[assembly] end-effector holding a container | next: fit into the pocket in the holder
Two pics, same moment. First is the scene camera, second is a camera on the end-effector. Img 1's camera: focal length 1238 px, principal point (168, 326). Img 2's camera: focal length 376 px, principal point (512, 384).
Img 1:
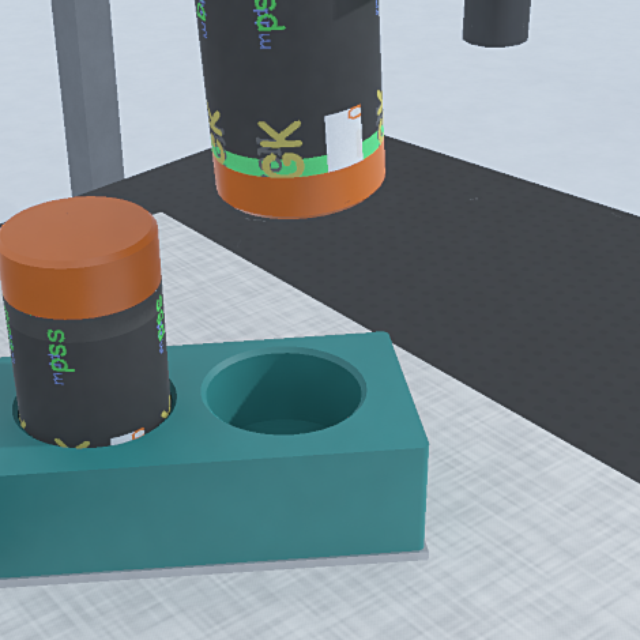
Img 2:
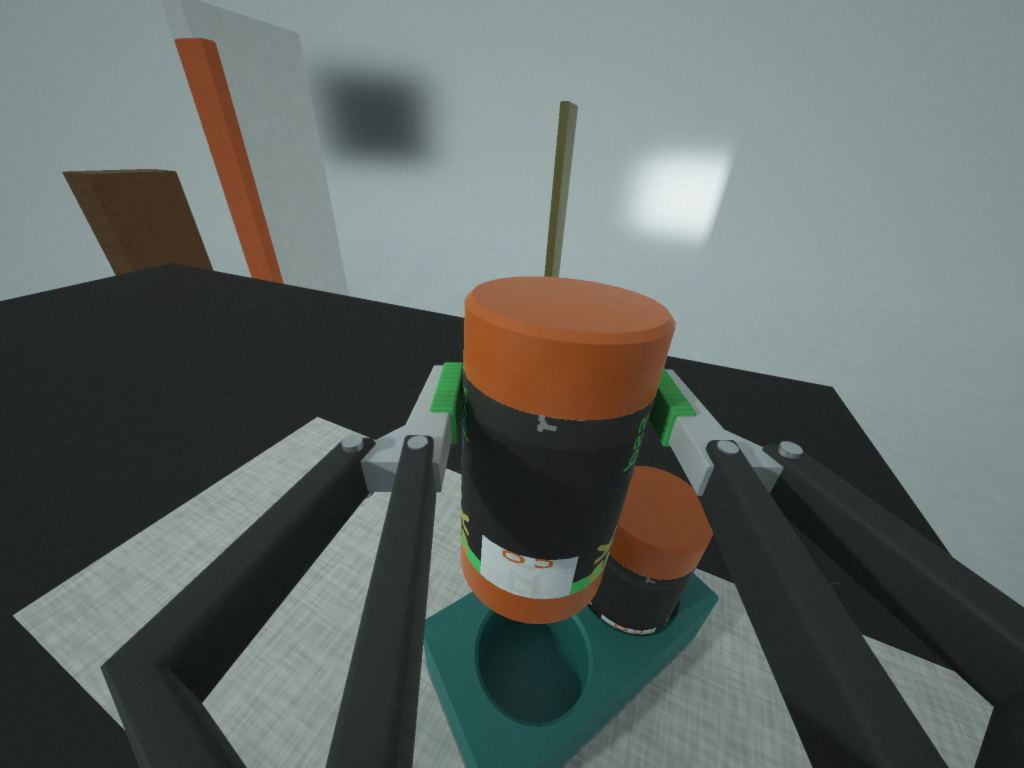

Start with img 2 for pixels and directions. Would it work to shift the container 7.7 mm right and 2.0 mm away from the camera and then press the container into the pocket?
No. Tilt the container's rear end 5° toward the camera, pivoting on its bottom. Then make that move, and push it straight in.
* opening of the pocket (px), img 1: (283, 388)
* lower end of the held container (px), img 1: (300, 182)
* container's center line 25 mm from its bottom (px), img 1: (295, 116)
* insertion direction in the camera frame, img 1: [0.06, 0.87, 0.49]
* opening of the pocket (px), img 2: (533, 650)
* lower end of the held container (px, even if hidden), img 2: (530, 554)
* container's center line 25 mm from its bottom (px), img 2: (537, 511)
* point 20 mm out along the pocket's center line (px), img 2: (536, 632)
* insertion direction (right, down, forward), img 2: [-0.05, 0.84, 0.54]
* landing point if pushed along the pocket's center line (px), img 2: (519, 650)
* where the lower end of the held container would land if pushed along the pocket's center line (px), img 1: (302, 392)
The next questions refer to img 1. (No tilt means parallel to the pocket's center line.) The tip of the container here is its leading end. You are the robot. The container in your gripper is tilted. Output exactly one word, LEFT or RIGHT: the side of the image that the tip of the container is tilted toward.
RIGHT
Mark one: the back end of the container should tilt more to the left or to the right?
right
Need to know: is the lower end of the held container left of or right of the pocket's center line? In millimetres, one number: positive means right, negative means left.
7.4
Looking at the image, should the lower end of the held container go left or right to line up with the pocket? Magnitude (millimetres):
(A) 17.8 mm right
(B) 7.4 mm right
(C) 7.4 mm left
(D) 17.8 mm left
C
